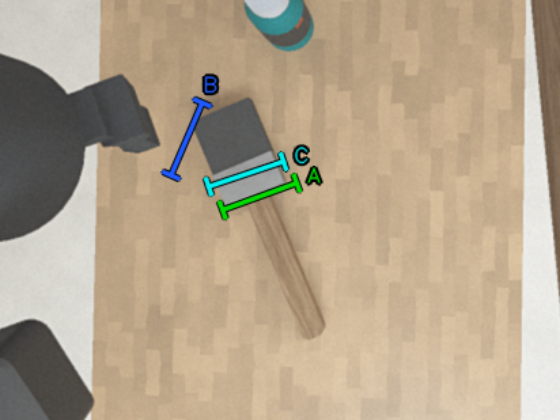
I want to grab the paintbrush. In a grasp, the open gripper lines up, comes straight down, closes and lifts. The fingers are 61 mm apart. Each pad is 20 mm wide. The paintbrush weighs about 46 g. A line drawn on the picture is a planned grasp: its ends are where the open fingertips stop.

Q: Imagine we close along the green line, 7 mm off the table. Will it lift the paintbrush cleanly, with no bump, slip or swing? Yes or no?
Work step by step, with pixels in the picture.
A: Open fingertips: (222, 210) and (296, 183)
Way in: clear.
The fingers overlap it by 6 mm from their tips.
Width at the pads: 47 mm
Once gripped, the pads press on it head-on.
Weight: about 46 g
Center of mass: (258, 197), 3 mm horizontally from the middle of where it's gripped
The pads can hold that.
Answer: Yes
